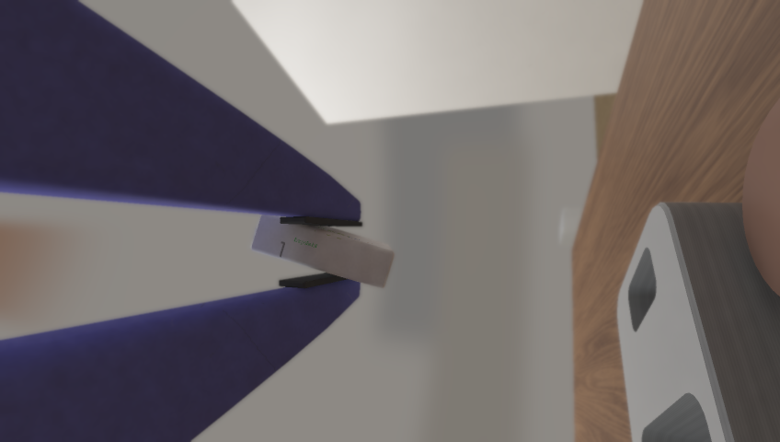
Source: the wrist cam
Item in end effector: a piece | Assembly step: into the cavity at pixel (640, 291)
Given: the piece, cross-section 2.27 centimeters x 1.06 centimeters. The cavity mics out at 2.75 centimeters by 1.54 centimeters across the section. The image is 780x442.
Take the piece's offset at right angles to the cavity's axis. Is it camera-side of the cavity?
Yes.
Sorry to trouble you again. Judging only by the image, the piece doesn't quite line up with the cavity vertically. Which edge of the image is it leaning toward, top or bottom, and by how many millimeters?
Top, 1.4 mm
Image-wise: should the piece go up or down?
Down
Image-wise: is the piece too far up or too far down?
Too far up
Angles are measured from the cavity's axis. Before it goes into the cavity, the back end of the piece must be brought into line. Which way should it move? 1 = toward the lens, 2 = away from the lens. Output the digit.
2
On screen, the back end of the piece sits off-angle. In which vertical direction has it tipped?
Up
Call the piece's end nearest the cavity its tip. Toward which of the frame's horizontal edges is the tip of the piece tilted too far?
Toward the bottom edge
